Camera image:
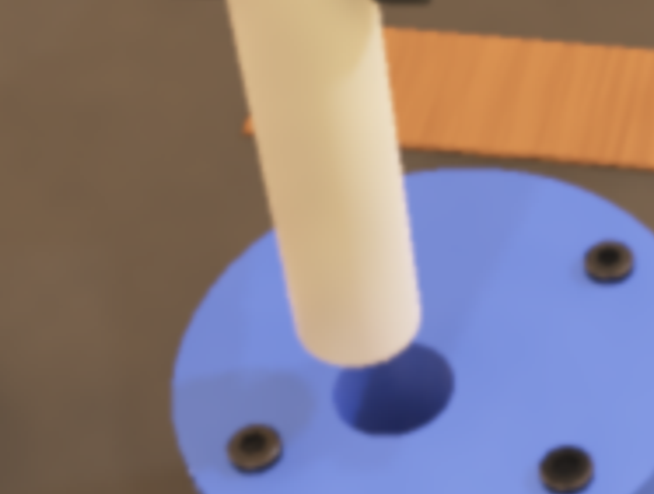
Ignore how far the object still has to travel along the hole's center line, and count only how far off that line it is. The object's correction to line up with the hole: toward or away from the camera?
Toward
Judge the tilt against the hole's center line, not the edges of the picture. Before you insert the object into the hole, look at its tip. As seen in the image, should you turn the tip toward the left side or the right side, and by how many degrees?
The right side, 3 degrees
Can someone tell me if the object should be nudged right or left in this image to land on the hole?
It should be nudged right.
